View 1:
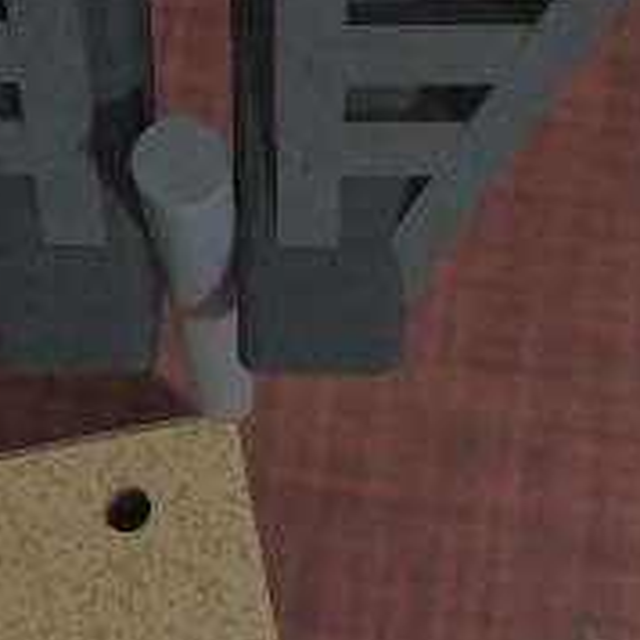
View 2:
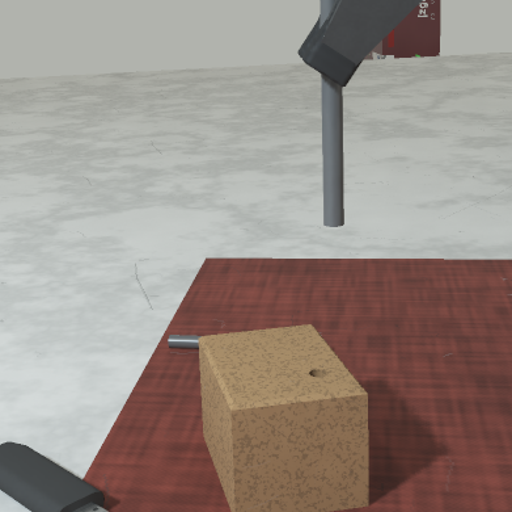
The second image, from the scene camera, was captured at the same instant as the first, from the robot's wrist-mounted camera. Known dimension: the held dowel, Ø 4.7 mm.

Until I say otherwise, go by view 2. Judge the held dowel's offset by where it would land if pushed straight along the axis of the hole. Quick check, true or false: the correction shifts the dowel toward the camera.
False
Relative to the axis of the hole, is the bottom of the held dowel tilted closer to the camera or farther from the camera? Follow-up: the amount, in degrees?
0°
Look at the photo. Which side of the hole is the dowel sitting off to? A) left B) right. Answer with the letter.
B
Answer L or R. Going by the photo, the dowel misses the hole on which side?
R
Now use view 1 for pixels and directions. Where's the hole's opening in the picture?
(127, 508)
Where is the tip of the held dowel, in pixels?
(224, 396)
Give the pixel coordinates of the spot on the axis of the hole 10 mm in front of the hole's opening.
(117, 494)
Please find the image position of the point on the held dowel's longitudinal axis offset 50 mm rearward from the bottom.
(186, 198)
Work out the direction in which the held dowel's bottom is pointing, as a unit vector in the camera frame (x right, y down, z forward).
[0.01, 0.25, 0.97]
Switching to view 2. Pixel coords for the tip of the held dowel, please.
(333, 224)
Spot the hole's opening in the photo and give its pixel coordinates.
(318, 373)
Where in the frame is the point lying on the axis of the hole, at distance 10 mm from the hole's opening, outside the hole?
(318, 335)
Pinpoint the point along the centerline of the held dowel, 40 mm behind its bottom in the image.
(331, 46)
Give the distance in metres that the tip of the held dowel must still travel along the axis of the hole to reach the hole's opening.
0.0415 m
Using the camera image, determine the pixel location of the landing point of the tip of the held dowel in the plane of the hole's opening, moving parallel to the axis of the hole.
(336, 392)
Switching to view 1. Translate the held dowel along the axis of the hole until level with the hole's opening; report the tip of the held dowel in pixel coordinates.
(239, 478)
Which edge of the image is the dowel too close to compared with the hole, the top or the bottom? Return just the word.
top
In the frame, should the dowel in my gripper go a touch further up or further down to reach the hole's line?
down
